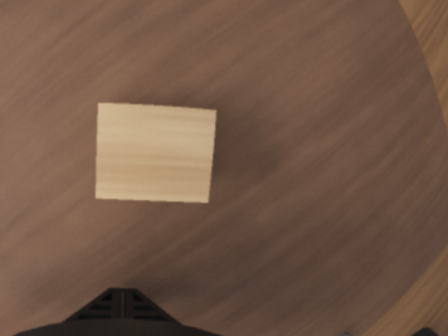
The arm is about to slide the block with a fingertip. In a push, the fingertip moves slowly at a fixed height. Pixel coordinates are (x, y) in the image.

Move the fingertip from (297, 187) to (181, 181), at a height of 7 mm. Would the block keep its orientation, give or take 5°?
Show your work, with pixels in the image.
In the image, it goes mostly left.
The center of mass is at (151, 148).
The push's line passes below the center of mass.
Pushing left, below the center of mass, turns it clockwise.
Answer: No
